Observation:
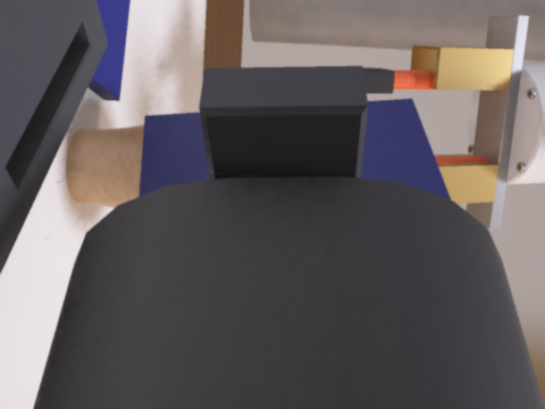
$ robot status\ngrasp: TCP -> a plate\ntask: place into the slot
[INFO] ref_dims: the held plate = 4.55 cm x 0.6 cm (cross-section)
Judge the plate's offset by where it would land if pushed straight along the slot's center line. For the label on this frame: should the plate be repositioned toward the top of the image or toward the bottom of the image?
Top
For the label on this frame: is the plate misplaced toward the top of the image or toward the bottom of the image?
Bottom
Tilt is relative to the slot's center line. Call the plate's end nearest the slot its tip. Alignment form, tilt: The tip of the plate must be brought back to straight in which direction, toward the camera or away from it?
The tip must be brought back 9° away from the camera.
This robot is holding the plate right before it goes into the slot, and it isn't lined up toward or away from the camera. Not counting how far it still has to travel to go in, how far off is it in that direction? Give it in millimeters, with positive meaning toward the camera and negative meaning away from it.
+1.2 mm
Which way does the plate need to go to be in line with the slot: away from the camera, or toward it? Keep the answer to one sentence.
It needs to go away from the camera.
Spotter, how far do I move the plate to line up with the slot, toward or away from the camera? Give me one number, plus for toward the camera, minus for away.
-1.2 mm
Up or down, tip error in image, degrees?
Down 7°
